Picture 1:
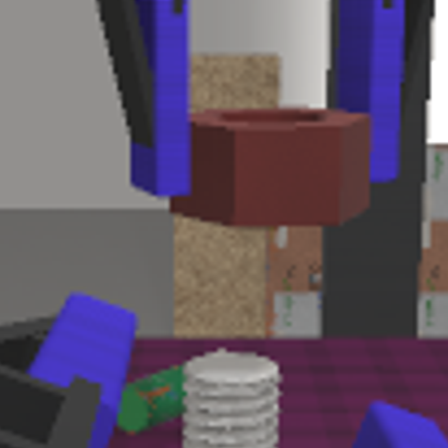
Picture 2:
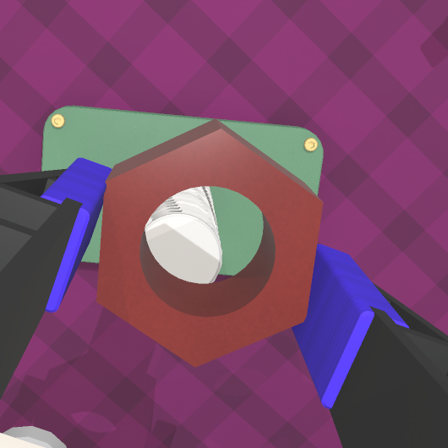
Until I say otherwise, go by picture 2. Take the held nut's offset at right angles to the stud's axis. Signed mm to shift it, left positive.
5 mm
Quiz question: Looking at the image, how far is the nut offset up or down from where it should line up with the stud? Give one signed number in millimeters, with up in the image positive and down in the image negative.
+17 mm
